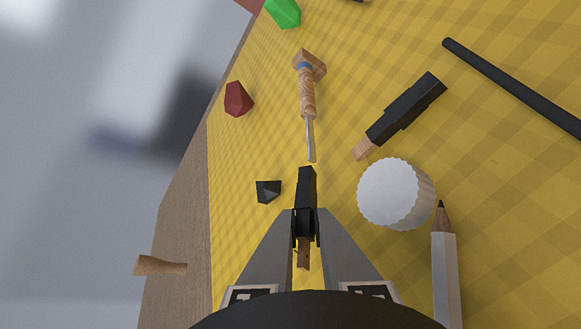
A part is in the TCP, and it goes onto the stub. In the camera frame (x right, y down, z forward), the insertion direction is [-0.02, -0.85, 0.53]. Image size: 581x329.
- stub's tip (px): (312, 161)
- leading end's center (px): (307, 170)
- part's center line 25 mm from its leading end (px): (306, 202)
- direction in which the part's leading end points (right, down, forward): [0.08, -0.83, 0.55]
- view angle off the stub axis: 57°
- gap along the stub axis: 8.8 mm
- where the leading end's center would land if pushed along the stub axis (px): (307, 160)

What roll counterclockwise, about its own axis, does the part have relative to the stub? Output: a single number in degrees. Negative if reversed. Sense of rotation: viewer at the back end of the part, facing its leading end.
-29

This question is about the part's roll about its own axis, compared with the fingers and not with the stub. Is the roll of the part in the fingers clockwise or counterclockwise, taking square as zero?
counterclockwise

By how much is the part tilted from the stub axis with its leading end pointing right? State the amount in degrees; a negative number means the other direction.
+6

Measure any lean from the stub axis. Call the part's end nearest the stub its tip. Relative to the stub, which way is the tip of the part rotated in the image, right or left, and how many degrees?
Right, 6 degrees

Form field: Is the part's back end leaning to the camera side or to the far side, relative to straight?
The back end leans 2° to the camera side.

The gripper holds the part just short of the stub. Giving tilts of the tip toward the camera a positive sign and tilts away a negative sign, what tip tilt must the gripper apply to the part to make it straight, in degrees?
+2°
